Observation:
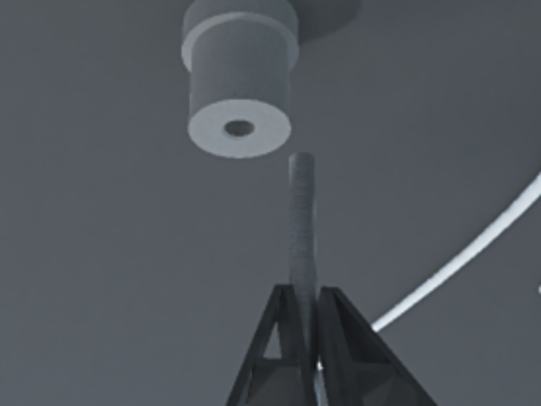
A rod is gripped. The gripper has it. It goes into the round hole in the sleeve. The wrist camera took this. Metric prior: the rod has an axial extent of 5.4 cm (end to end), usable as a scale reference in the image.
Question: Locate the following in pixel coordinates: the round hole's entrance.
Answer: (239, 130)
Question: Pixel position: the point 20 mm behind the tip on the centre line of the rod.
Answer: (302, 258)
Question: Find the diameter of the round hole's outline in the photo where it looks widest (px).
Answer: 30
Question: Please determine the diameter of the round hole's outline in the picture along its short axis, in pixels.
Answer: 17
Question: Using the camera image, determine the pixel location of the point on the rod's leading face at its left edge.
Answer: (288, 159)
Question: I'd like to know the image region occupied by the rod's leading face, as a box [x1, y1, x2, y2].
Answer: [288, 152, 314, 165]
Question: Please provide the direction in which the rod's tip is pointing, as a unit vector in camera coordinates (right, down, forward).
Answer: [0.05, -0.92, 0.39]
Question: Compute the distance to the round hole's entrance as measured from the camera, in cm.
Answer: 13.5 cm
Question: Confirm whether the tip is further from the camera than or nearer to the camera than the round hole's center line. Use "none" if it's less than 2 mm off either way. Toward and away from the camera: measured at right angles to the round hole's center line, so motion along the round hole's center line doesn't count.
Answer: Nearer
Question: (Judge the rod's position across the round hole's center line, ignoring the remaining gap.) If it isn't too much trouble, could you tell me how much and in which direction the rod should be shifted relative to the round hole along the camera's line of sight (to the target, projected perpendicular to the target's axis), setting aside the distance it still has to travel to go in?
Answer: 3 mm away from the camera
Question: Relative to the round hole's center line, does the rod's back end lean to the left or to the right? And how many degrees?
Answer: 1° left
